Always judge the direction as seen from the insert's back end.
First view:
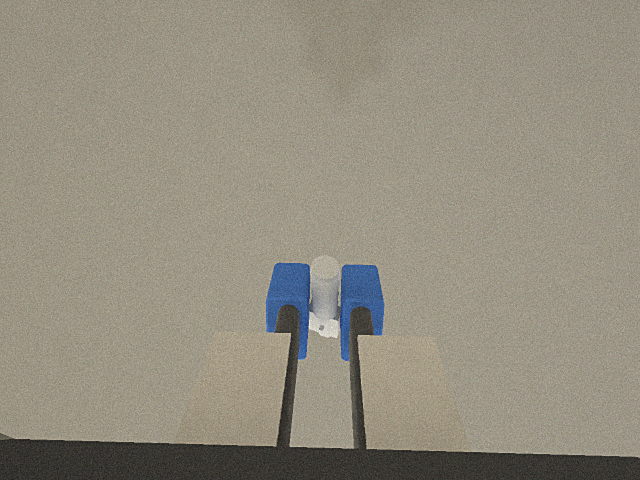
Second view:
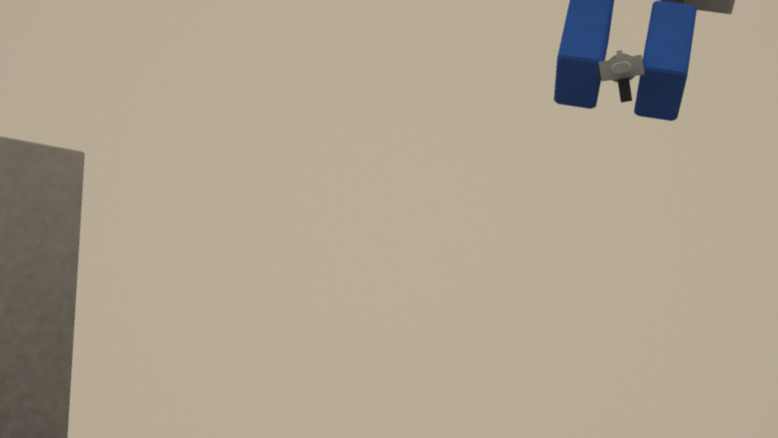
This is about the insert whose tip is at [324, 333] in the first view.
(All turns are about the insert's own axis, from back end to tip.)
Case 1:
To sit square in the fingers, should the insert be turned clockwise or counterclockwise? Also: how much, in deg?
Counterclockwise, 18°
